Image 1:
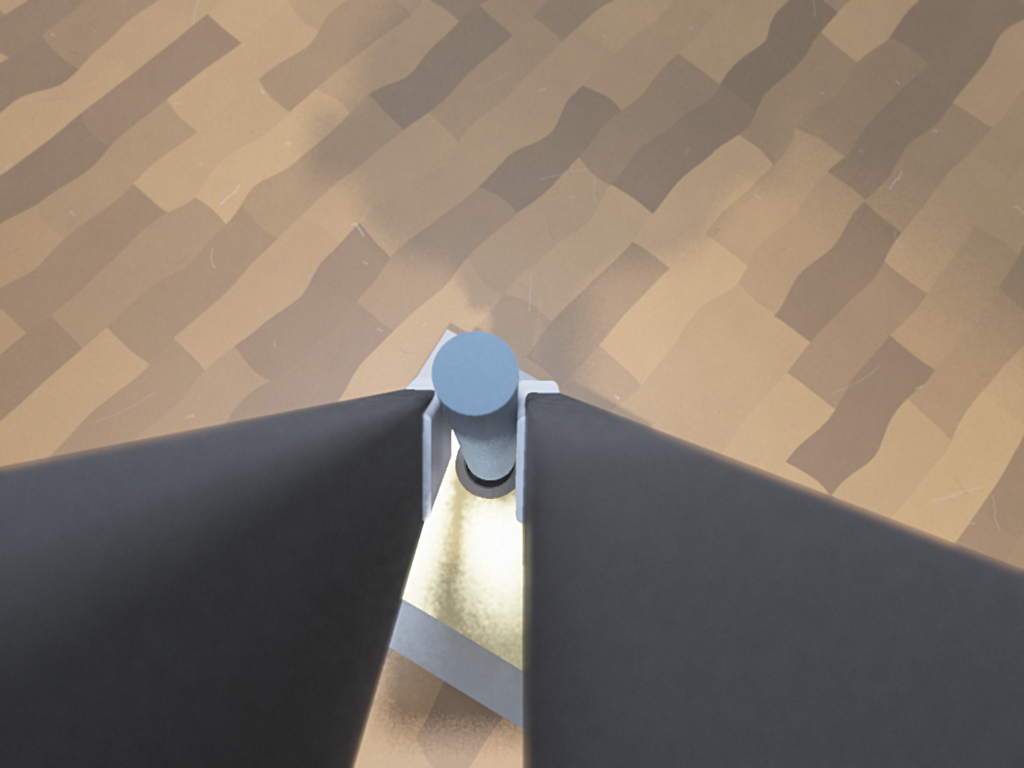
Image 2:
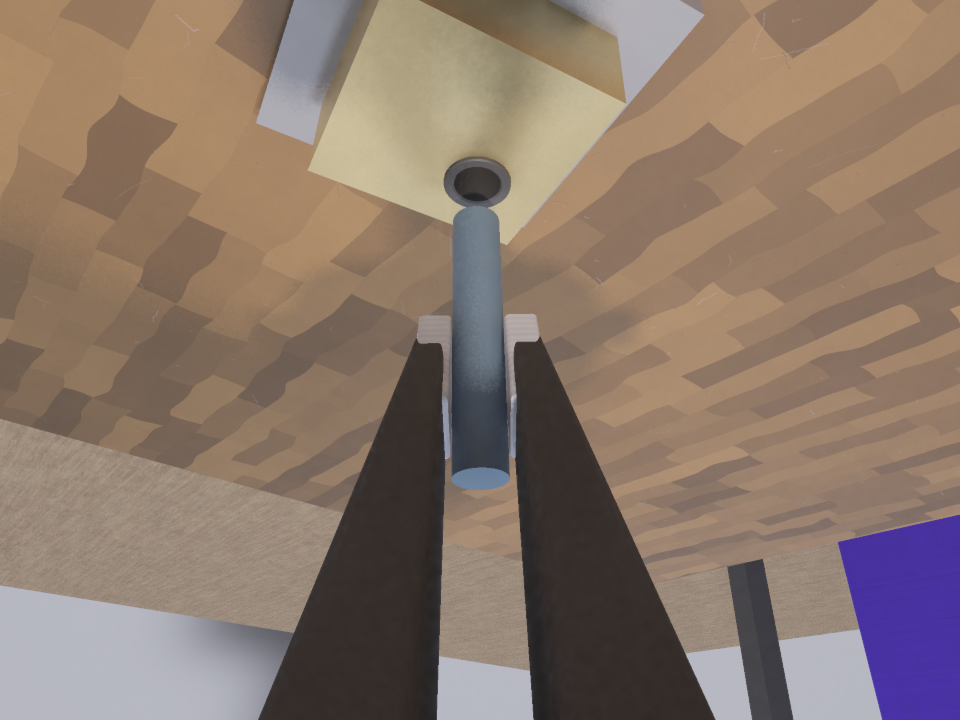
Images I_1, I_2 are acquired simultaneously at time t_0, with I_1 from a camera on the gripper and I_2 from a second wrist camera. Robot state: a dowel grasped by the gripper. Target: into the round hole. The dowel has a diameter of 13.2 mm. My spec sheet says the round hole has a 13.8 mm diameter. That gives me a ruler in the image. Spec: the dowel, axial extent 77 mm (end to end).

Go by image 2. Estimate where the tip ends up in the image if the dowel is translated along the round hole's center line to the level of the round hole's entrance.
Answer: [477, 185]
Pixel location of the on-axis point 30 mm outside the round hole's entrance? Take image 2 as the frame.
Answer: [474, 265]
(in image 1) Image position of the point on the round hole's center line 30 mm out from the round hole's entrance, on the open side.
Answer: [491, 444]
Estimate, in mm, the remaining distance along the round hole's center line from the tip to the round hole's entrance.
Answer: 15 mm
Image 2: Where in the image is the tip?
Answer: [476, 222]
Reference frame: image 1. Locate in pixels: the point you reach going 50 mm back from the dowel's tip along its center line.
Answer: [482, 412]
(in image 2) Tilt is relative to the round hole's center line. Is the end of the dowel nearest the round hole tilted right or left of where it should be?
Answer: left
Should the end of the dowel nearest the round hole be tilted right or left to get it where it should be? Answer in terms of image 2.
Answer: right
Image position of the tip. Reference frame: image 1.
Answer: [490, 454]
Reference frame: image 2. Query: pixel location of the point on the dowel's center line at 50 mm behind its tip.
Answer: [478, 374]
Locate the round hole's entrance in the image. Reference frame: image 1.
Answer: [490, 462]
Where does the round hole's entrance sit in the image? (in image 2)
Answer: [477, 185]
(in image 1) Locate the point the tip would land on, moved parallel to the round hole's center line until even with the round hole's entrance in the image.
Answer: [490, 463]
